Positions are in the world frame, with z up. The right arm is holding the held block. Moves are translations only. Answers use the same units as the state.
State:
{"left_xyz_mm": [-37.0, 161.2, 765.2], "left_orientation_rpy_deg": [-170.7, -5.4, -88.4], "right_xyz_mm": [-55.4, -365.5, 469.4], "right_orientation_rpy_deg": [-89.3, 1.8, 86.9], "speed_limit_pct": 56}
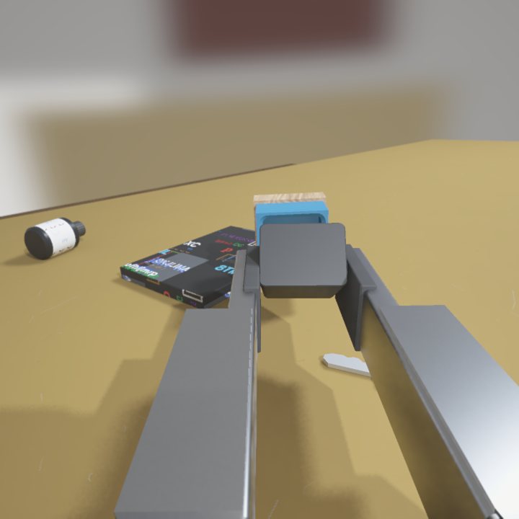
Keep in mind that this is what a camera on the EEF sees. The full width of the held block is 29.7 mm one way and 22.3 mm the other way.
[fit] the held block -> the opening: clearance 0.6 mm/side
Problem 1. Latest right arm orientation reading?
[-89.3, 1.8, 86.9]
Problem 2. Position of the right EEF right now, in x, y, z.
[-55.4, -365.5, 469.4]
